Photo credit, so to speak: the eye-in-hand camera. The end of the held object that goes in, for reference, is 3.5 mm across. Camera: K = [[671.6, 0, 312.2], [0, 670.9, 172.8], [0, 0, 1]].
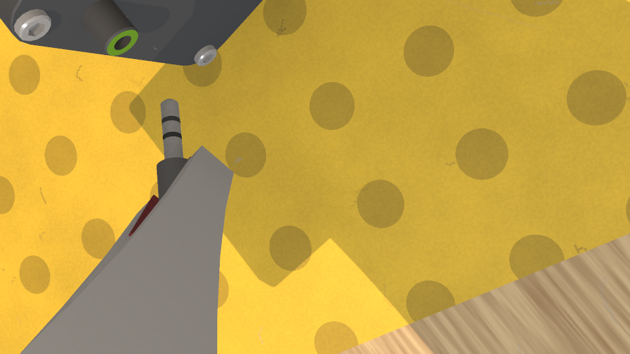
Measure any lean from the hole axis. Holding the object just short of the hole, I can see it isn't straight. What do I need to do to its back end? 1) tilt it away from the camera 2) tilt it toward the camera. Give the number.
1
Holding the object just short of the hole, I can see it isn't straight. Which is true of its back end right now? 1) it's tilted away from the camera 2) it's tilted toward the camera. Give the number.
2
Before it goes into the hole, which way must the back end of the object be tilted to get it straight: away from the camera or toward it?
The back end must be tilted 15° away from the camera.
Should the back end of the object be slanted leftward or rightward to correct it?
It should be slanted rightward.
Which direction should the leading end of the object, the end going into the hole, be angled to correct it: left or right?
left
